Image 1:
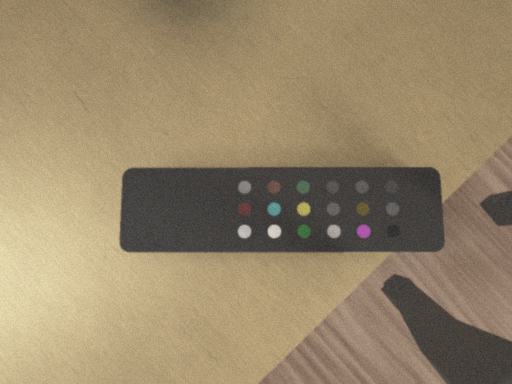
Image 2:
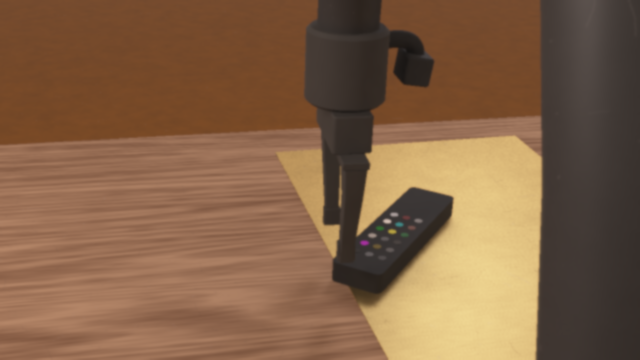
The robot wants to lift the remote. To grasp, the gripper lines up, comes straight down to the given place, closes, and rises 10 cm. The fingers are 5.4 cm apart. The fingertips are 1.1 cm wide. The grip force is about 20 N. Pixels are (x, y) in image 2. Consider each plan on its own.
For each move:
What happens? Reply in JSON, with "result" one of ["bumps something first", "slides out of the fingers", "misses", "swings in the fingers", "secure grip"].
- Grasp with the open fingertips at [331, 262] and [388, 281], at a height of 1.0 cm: {"result": "secure grip"}
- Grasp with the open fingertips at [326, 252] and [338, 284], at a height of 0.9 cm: {"result": "slides out of the fingers"}
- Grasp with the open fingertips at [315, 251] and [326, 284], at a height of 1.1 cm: {"result": "misses"}
